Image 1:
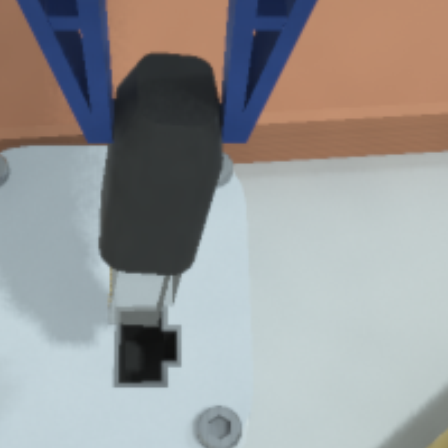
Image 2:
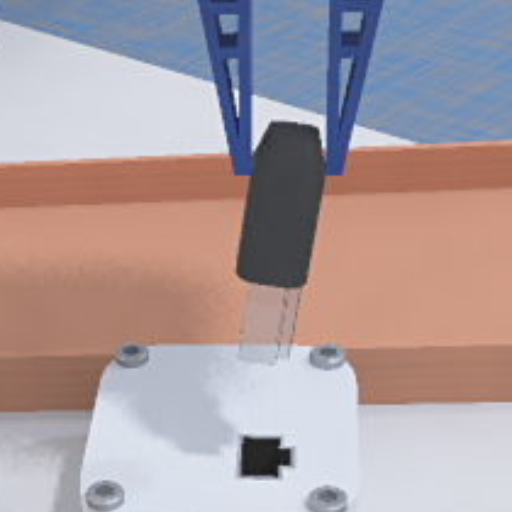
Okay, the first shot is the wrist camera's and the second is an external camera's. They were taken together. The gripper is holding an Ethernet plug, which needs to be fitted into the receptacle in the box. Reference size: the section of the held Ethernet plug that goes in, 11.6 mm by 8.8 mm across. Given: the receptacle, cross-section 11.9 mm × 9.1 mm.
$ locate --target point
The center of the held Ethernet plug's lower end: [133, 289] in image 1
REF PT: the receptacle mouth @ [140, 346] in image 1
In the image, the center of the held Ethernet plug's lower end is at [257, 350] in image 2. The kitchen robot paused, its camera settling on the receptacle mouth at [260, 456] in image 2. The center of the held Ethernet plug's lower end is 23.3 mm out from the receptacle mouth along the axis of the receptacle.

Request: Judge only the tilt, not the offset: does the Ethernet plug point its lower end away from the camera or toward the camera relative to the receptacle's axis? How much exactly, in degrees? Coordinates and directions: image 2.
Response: toward, 10°

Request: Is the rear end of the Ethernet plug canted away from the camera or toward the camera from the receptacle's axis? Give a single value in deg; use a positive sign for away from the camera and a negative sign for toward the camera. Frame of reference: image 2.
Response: 10

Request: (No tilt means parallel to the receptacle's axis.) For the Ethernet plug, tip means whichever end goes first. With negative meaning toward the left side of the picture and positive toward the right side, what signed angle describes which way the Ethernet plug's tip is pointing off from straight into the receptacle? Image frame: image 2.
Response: -10°

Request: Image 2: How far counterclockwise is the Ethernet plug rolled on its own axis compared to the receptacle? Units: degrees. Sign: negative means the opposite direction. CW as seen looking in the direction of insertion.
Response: 0

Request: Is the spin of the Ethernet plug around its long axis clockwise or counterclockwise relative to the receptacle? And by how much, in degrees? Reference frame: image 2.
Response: 0°
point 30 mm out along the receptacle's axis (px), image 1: [130, 270]
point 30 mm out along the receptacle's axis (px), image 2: [256, 318]
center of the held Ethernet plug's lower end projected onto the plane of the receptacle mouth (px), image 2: [260, 456]
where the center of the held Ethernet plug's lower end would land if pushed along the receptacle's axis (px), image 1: [140, 345]
